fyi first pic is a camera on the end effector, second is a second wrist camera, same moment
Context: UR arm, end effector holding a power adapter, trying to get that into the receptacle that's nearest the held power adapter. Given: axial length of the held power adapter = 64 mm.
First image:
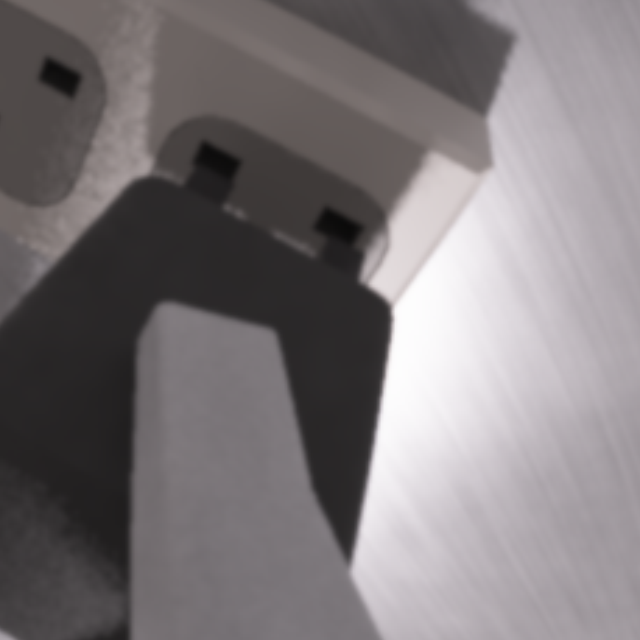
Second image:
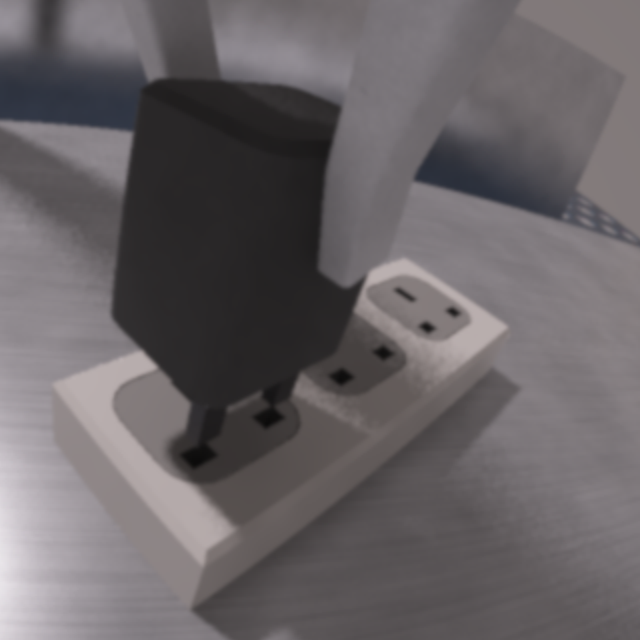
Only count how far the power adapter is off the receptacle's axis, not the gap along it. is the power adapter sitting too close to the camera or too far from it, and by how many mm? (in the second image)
too close to the camera, 1.6 mm

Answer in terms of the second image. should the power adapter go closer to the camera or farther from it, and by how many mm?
farther from the camera, 1.6 mm
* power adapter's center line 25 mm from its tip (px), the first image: (202, 362)
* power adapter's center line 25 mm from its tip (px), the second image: (235, 297)

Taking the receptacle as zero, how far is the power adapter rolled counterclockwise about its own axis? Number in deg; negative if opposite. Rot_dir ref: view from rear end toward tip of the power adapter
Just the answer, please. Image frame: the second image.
0

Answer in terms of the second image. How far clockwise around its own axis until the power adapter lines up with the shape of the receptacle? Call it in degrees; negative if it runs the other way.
0
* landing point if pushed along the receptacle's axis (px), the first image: (262, 240)
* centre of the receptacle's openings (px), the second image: (209, 409)

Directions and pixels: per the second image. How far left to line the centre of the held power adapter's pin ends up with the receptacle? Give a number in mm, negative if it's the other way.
-0.3
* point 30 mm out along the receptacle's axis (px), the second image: (235, 305)
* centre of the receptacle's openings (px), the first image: (252, 239)
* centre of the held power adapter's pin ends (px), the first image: (250, 264)
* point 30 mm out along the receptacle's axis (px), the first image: (197, 348)
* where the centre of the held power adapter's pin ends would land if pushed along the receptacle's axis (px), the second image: (206, 414)
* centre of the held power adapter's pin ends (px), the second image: (212, 390)

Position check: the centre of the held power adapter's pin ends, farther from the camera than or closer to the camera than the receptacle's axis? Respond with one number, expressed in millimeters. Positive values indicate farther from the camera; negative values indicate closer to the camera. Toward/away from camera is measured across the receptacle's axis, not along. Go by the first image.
-0.8

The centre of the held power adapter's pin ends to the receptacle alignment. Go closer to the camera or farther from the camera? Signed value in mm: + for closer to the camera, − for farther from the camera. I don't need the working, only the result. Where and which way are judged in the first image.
-0.8

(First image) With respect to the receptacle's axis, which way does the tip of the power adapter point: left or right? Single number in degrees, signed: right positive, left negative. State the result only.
0

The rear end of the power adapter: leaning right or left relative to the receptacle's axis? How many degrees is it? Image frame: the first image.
0 deg
